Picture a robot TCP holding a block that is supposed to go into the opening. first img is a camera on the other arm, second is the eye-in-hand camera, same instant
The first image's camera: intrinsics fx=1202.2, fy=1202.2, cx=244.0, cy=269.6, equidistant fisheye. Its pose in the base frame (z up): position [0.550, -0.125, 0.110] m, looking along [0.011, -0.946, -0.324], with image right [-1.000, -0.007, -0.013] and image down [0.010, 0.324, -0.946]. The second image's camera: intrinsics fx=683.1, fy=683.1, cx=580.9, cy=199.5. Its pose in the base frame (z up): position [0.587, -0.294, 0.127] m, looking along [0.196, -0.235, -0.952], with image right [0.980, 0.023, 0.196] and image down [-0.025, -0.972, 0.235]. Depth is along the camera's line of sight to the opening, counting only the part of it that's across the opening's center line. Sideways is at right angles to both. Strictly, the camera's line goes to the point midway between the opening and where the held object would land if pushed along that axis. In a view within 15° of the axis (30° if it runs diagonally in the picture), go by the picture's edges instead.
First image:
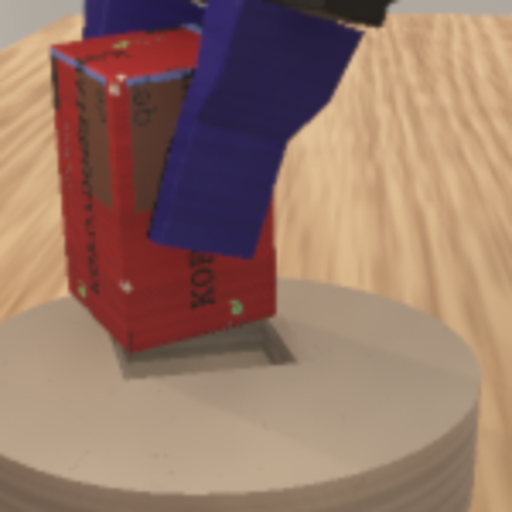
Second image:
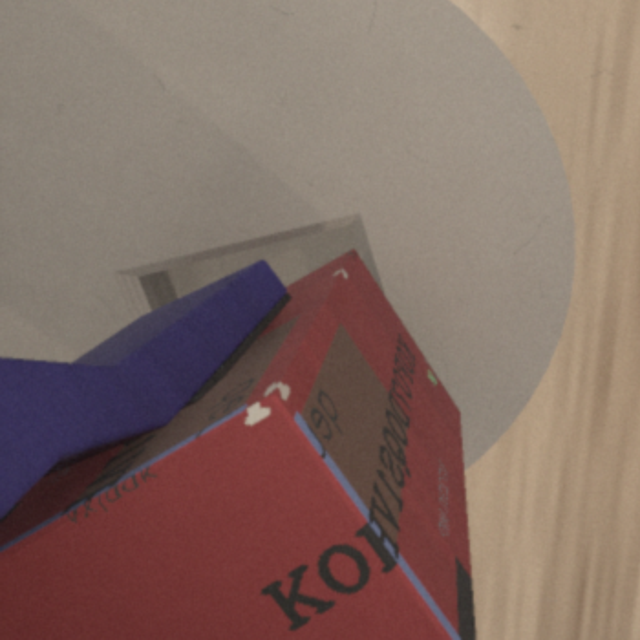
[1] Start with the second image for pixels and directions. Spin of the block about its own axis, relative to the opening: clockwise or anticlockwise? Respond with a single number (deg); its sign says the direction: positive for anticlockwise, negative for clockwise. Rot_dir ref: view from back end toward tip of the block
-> 16

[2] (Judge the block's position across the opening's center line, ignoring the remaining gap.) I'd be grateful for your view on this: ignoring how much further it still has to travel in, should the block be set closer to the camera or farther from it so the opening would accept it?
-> closer

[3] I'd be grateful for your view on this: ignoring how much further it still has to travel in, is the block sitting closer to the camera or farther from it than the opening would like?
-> farther

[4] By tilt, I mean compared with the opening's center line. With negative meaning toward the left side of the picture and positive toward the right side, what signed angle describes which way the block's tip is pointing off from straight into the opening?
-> +2°

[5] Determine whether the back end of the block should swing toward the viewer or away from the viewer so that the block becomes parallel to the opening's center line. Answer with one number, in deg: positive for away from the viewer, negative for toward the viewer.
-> 5

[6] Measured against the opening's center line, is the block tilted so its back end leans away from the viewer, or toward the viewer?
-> Toward
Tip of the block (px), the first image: (169, 305)
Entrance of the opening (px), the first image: (202, 335)
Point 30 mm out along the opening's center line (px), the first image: (198, 185)
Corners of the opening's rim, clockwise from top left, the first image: (112, 314), (262, 301), (301, 358), (132, 375)
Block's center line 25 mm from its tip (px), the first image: (163, 185)
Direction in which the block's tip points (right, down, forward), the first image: [0.02, 0.91, 0.41]
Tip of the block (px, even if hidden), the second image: (318, 384)
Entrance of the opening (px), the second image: (277, 347)
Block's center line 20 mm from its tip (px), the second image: (291, 451)
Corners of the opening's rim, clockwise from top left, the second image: (132, 281), (350, 227), (406, 406), (207, 463)
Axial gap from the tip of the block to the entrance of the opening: 4.8 mm
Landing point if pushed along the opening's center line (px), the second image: (323, 369)
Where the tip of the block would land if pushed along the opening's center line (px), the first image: (170, 327)
